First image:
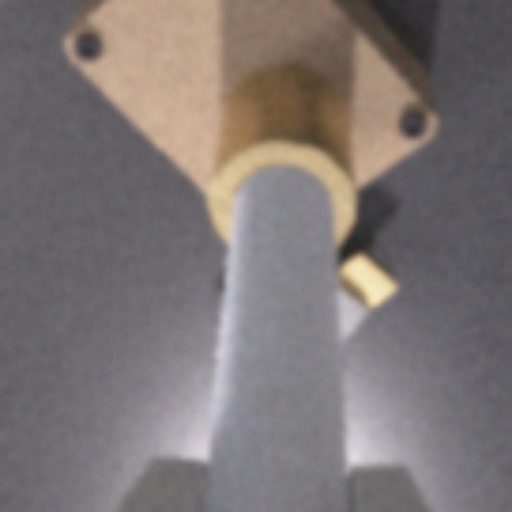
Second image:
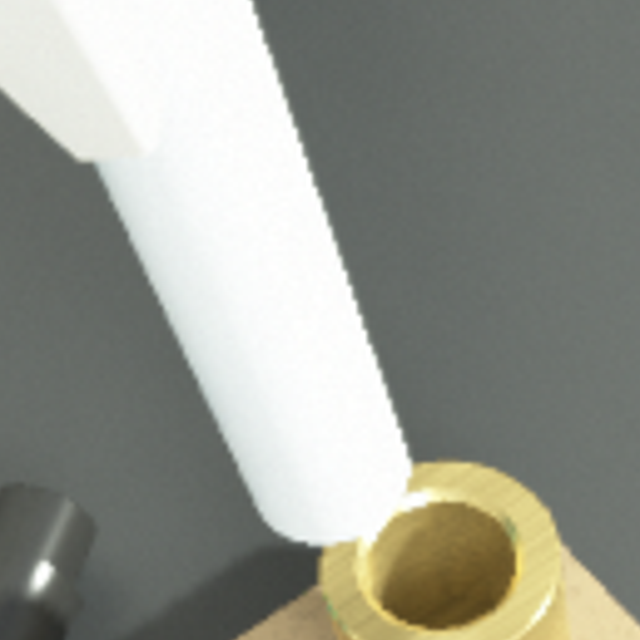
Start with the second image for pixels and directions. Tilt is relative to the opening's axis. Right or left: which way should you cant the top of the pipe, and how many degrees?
Right, 4 degrees

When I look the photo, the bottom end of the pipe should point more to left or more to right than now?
left

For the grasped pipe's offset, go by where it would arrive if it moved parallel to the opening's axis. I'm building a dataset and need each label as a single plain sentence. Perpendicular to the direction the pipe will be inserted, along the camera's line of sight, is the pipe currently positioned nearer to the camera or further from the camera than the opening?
It is positioned further from the camera.

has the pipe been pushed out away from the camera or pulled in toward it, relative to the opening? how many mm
pushed out away from the camera, 4 mm

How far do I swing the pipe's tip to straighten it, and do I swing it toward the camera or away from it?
2°, away from the camera

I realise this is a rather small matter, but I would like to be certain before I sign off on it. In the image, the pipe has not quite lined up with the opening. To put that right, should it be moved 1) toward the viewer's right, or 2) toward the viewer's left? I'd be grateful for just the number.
1
